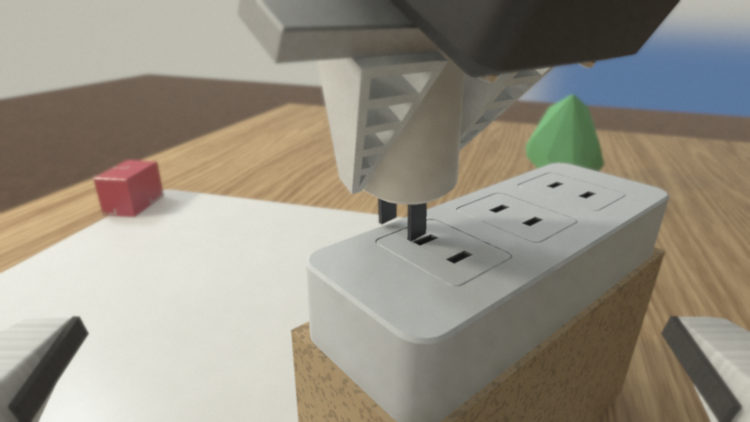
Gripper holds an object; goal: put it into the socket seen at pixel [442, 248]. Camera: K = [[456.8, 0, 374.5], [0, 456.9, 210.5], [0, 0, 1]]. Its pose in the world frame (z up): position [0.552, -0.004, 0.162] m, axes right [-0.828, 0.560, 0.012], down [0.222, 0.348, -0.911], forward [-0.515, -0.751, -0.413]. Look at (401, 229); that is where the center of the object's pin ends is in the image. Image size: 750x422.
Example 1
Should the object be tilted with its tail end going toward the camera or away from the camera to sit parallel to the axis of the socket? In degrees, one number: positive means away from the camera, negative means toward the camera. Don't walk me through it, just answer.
+6

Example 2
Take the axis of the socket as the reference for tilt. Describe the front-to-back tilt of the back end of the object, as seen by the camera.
Leaning toward the camera

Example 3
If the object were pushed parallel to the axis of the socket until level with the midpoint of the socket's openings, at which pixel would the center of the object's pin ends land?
(401, 231)

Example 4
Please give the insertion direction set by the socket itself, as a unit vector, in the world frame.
[0.00, 0.00, -1.00]

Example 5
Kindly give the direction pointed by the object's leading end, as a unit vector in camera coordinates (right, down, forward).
[0.03, 0.87, 0.50]

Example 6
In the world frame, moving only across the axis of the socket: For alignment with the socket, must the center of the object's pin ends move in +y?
Yes

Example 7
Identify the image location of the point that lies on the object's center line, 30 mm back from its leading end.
(401, 134)

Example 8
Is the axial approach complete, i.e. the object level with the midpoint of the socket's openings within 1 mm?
Yes

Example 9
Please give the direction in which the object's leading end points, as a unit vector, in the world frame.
[-0.09, -0.06, -0.99]

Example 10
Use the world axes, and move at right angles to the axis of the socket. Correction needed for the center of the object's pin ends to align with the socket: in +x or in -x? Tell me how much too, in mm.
-x, 3.2 mm

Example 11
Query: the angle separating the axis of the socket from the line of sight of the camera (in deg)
61°

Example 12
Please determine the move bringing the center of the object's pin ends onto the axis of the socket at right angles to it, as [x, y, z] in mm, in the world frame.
[-3.2, 14.5, 0.0]

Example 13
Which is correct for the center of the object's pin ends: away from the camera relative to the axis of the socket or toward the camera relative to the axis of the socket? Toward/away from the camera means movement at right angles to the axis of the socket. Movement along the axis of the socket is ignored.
Away

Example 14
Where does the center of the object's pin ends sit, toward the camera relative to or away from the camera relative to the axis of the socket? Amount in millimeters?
Away, 8.8 mm

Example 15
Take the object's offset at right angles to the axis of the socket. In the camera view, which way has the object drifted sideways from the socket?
To the left

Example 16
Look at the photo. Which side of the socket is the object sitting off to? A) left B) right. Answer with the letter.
A

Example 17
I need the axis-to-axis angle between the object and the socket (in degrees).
6°
